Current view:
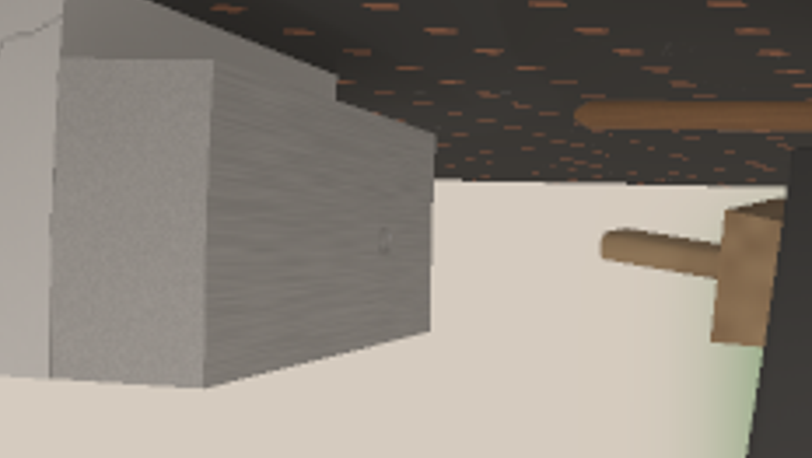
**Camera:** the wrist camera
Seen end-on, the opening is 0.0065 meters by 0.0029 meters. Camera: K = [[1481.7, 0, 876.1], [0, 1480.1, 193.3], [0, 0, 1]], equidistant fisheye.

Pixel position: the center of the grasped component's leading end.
(613, 243)

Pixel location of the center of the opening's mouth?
(385, 240)

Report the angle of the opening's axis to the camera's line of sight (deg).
75

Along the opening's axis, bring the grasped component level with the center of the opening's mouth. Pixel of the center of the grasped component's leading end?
(274, 232)

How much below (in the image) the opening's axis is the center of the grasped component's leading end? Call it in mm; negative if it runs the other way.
-0.4

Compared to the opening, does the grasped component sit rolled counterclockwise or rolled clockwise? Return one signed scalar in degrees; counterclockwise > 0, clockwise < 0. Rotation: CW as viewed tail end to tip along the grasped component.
7

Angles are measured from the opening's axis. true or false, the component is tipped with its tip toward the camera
false

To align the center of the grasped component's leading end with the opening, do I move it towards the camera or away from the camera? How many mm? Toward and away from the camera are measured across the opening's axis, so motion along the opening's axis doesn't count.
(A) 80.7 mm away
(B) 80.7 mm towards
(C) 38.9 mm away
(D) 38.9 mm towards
C

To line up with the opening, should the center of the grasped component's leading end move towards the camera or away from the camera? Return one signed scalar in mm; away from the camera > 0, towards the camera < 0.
38.9
